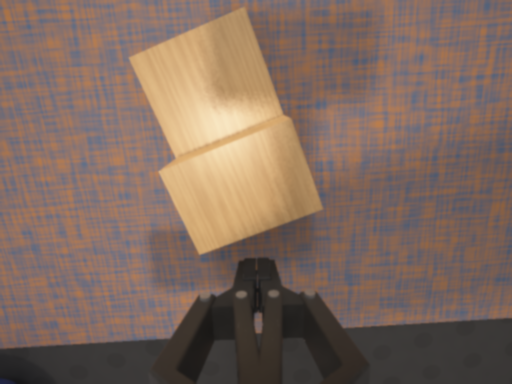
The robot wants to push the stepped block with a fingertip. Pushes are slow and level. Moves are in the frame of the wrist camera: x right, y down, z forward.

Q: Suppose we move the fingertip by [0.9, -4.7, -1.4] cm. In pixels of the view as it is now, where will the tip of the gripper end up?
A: [276, 184]

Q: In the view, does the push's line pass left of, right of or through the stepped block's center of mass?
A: Right of it

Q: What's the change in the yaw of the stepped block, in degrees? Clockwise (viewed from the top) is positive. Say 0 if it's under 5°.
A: -9
